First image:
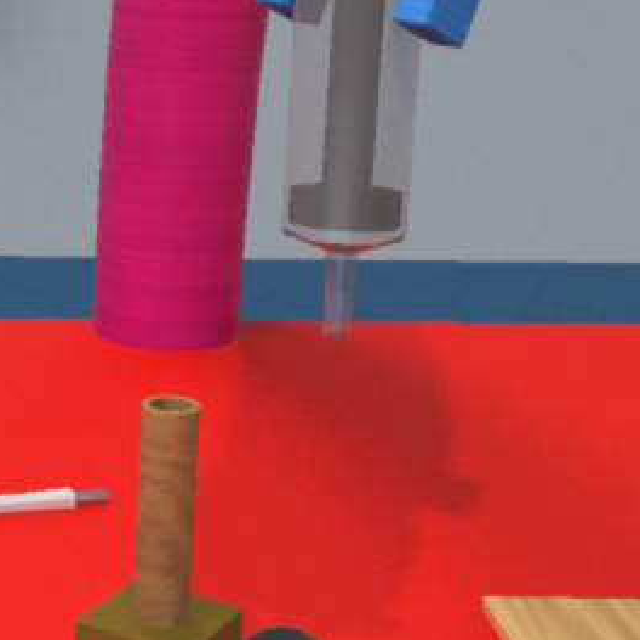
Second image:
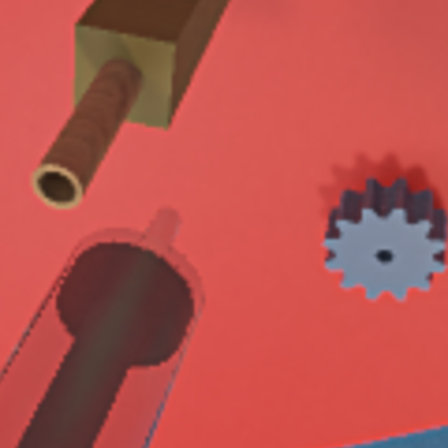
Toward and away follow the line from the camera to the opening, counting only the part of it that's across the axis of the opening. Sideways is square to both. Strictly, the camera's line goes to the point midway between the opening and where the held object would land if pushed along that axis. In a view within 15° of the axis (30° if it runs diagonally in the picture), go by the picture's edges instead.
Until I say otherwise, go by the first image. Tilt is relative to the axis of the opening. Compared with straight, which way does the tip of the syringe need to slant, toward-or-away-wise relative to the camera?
Away from the camera
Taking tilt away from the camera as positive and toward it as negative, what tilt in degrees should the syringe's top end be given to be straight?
-4°
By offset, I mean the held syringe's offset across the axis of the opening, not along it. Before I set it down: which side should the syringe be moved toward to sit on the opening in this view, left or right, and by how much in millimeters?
Left, 29 millimeters
